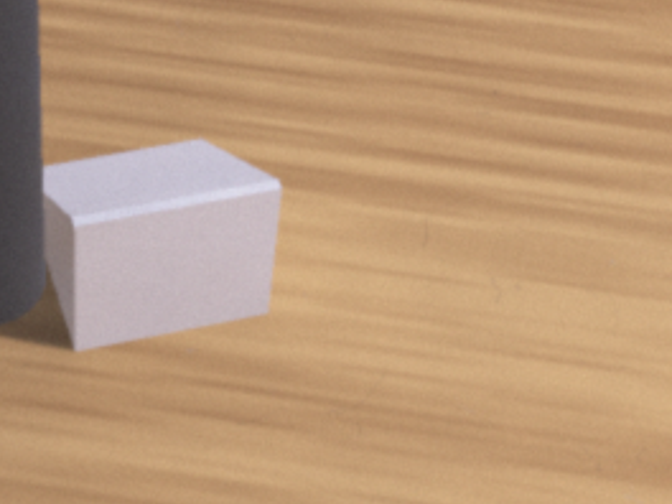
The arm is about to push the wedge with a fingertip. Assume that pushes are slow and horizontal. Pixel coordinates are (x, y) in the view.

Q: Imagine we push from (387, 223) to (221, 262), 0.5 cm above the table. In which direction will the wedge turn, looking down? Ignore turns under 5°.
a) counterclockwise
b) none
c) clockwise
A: c
